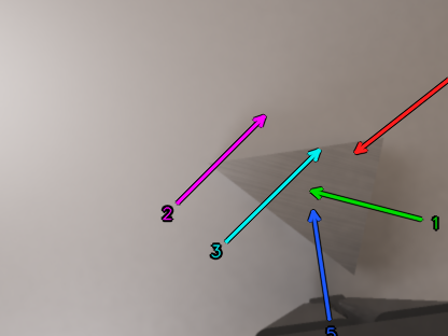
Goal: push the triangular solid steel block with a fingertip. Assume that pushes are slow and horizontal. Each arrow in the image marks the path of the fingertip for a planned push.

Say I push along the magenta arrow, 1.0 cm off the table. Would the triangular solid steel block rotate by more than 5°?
Yes.
